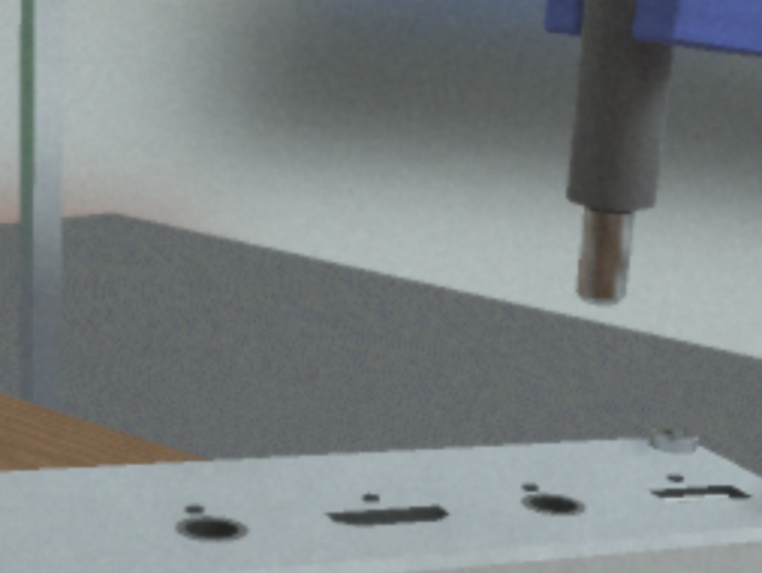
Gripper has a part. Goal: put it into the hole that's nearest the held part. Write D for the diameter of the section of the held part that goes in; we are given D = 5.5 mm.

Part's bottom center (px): (600, 301)
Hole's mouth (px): (553, 504)
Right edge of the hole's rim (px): (577, 507)
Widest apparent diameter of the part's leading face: 35 px
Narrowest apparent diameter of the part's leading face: 9 px
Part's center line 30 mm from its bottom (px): (630, 14)
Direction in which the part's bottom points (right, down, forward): [-0.05, 0.91, 0.42]
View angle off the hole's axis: 72°
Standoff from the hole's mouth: 25 mm
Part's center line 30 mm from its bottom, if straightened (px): (638, 14)
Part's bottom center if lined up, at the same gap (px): (581, 294)
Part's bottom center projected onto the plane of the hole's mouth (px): (571, 513)

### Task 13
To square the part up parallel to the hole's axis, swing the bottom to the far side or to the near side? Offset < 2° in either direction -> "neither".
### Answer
Near side

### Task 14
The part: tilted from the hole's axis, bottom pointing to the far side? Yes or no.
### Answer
Yes

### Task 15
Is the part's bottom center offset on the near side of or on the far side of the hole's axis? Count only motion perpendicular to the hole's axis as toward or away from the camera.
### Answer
Near side

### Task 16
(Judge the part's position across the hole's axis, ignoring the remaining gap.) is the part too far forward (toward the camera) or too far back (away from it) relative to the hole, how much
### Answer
too far forward, 2 mm

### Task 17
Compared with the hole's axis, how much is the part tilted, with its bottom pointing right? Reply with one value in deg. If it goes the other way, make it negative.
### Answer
2
